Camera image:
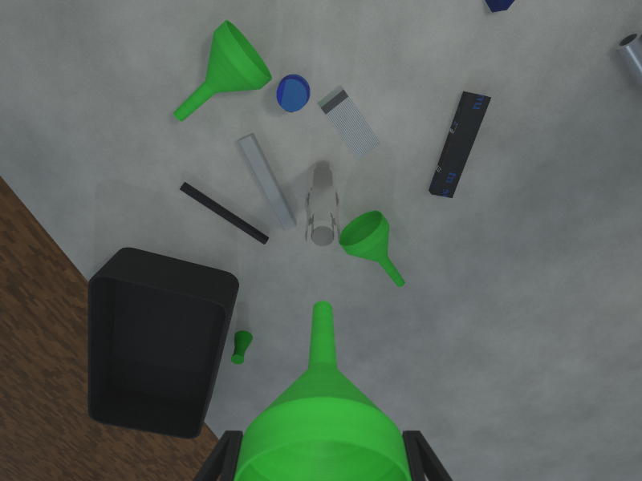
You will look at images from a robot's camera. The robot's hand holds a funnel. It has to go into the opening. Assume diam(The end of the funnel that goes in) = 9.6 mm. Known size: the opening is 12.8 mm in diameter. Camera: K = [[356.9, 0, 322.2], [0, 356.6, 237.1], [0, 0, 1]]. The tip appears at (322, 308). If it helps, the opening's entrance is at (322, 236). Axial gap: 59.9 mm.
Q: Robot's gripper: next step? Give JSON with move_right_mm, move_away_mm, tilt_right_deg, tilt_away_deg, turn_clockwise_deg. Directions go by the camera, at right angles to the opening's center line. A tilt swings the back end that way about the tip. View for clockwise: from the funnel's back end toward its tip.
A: {"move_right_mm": -0.1, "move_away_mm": -0.8, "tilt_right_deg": 0, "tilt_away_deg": 0, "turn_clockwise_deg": 0}
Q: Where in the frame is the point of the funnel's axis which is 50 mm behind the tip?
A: (322, 425)
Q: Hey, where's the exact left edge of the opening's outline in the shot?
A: (311, 236)
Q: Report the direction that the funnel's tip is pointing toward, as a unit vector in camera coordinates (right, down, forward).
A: [0.00, -0.48, 0.88]
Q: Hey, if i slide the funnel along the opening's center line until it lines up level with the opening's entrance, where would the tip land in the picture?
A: (322, 237)
